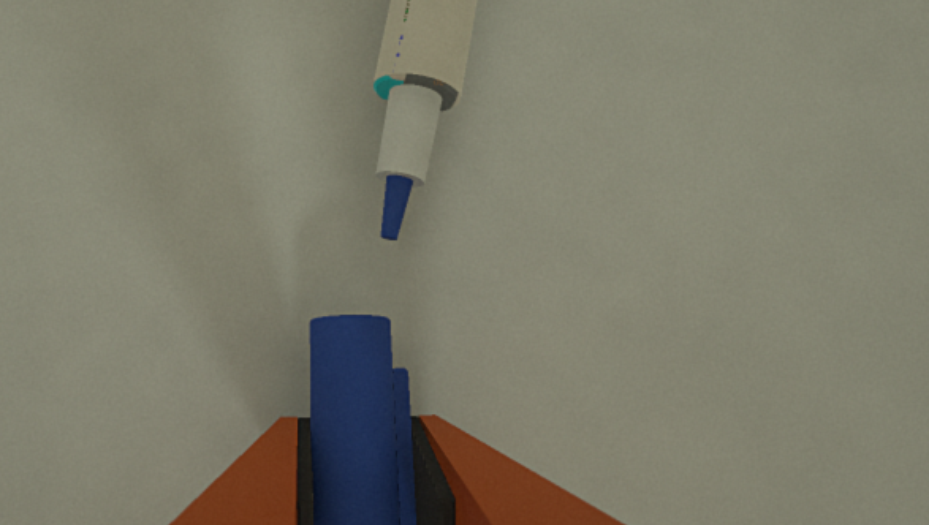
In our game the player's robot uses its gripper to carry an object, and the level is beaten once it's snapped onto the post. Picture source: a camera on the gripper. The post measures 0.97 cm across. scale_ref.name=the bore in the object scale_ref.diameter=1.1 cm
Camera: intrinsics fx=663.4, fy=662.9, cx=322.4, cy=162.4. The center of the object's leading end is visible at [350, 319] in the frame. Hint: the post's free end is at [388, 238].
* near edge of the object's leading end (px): [349, 314]
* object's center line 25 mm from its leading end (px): [354, 484]
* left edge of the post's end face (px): [380, 236]
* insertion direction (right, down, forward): [0.21, -0.94, 0.27]
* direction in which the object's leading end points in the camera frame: [-0.01, -0.94, 0.34]
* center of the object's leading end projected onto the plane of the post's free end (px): [367, 233]
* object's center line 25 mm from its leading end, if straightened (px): [318, 479]
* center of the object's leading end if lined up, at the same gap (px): [372, 324]
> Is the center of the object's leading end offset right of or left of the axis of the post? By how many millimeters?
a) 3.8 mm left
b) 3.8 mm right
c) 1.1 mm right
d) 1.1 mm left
a
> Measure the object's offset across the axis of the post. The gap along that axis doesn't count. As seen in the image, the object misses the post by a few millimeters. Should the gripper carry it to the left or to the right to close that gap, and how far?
To the right, 3.8 mm
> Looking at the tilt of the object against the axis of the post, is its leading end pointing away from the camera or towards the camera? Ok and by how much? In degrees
away, 3°
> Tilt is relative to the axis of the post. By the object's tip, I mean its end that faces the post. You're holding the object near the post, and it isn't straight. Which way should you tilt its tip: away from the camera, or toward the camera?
toward
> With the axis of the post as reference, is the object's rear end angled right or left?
right
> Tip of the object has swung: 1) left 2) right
1
